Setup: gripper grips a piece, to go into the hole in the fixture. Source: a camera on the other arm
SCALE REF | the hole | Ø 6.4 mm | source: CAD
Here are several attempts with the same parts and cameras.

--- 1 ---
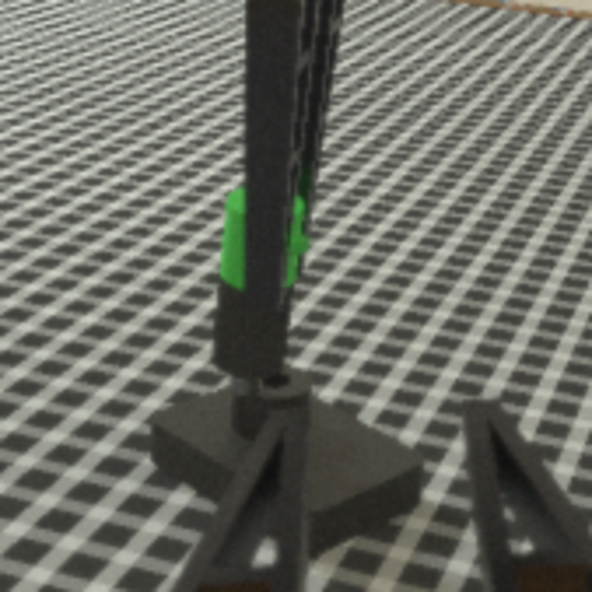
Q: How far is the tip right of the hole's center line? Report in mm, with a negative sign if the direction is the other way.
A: -5

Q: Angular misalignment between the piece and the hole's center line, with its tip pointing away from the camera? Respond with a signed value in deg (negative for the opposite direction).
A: 6

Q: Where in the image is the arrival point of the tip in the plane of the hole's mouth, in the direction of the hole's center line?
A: (244, 391)

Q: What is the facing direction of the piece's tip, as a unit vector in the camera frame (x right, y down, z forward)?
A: [-0.12, 0.96, 0.24]

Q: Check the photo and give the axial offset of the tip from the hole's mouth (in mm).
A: 0 mm

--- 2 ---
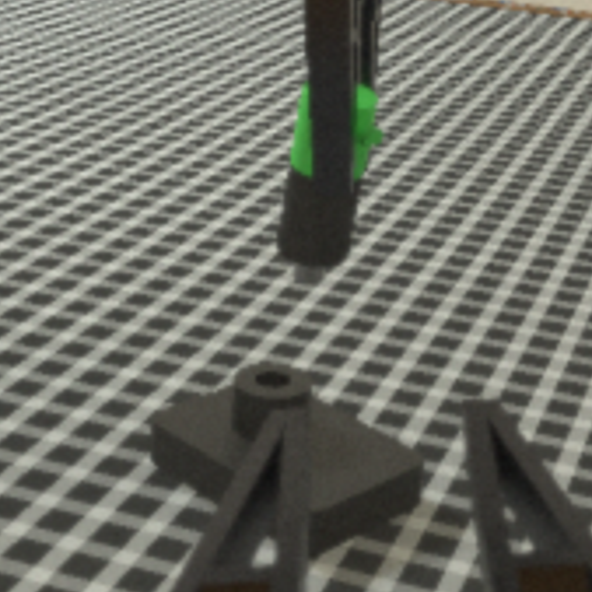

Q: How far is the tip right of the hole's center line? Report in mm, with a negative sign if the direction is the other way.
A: 5

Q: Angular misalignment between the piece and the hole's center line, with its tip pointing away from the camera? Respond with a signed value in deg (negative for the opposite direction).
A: 8

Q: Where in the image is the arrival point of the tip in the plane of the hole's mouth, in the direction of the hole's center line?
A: (299, 382)

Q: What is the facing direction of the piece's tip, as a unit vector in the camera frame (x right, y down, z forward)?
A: [-0.17, 0.95, 0.26]

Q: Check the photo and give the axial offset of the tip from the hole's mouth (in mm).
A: 19 mm

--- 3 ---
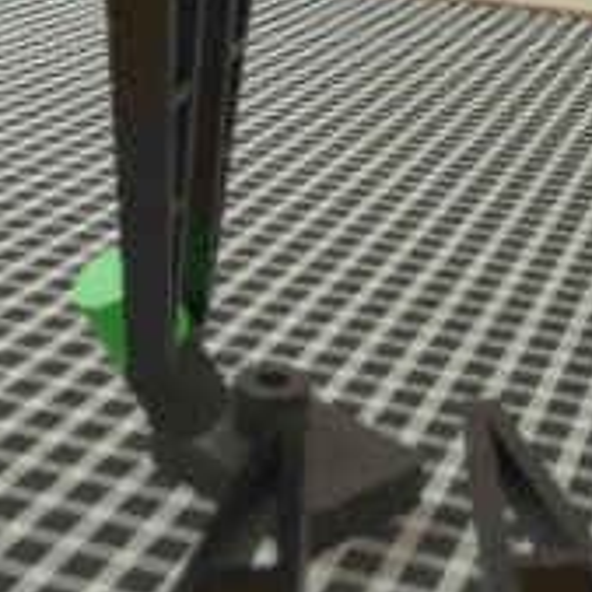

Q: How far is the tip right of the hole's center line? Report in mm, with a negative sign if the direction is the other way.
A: -10

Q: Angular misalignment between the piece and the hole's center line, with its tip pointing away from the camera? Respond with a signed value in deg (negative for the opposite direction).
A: 19

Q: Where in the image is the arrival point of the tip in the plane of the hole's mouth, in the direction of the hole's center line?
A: (207, 448)

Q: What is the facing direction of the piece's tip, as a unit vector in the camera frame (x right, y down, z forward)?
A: [0.36, 0.83, 0.43]

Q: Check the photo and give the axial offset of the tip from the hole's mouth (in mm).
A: 2 mm

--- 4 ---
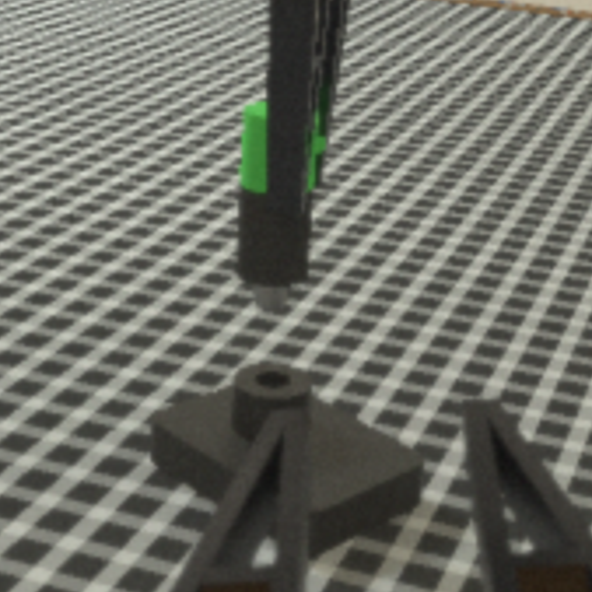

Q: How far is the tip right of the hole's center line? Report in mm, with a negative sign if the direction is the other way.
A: -1

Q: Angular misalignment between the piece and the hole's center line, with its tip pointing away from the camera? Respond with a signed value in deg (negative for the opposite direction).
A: -2

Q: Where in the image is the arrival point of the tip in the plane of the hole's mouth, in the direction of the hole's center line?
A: (265, 380)

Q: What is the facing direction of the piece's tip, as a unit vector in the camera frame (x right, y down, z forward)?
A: [-0.06, 0.99, 0.10]

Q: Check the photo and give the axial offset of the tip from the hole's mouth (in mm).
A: 13 mm
